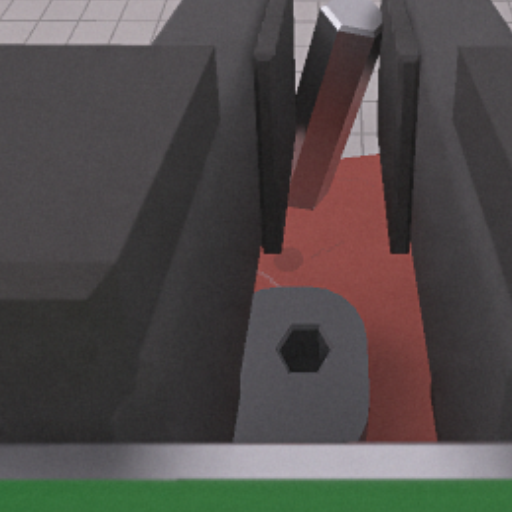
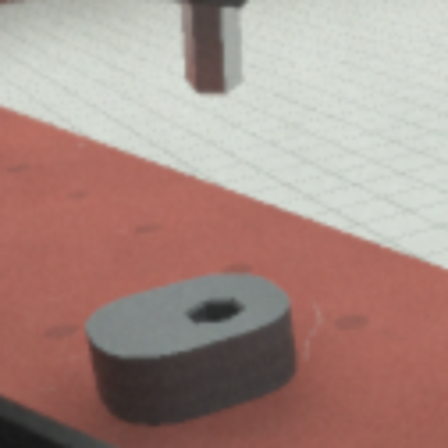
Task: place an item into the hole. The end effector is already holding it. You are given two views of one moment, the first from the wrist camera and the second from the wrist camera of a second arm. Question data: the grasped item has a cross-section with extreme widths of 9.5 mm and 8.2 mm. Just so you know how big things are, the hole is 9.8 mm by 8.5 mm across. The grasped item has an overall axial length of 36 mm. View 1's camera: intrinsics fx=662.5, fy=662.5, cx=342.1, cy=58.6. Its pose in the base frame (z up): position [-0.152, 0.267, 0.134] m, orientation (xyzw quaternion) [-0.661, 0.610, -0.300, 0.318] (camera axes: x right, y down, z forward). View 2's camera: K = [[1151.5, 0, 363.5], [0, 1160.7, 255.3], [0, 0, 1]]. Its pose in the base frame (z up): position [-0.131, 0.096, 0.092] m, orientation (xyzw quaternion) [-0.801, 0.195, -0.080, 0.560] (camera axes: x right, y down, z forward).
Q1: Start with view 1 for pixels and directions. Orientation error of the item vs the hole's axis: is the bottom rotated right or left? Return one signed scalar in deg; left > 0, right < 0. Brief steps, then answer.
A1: Bottom at [298, 190]
30 mm back along its center line: [345, 46]
If it were straight, that would be at [291, 40]
The difference has a component of 53.7 px right
At about 7.48 px/mm, that's 53.7 / 7.48 = 7.2 mm
Its upper end leans asin(7.2 / 30) = 14° that way, so its bottom points left
=> 14
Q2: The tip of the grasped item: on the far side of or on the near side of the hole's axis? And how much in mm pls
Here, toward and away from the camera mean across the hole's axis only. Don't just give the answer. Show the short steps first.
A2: View 1: bottom at [298, 190], hole at [304, 348]
View 2: bottom at [214, 85], hole at [214, 310]
Let g be the gap along the axis, d the offset away from view 1's camera, and s the offset to the right in view 1
s ≈ 0.4 mm
In view 1 it looks 23.4 mm out along the axis: 0.47 g + 0.88 d = 23.4
In view 2 it looks 36.5 mm out along the axis: 0.92 g + 0.15 d - 0.36 s = 36.5
Solving: g = 38.9 mm, d = 5.8 mm
=> Far side, 5.8 mm
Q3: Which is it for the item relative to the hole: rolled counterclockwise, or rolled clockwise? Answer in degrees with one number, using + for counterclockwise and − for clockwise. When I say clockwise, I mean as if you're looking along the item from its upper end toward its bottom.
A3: 0
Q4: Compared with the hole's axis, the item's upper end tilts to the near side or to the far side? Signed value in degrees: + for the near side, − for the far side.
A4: 1
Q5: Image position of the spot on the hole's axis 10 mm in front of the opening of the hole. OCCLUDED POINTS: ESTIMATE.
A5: [303, 319]
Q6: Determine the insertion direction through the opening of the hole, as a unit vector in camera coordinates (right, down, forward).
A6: [-0.01, 0.79, 0.62]
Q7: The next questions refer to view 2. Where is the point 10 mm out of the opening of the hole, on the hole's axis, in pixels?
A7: [206, 257]
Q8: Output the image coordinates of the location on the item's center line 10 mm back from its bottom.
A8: [211, 27]
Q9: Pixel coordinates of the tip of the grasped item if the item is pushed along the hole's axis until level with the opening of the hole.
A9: [244, 301]
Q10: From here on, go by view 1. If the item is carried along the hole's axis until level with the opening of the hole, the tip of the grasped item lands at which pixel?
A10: [305, 320]
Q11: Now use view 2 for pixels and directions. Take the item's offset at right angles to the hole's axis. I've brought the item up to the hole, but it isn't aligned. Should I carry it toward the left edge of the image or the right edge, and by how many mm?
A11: The left edge, 5.4 mm
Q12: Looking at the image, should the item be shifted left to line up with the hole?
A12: Yes
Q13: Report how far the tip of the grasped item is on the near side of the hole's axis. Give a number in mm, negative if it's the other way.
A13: -2.0
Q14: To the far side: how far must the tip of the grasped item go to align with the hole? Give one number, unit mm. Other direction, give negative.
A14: -2.0
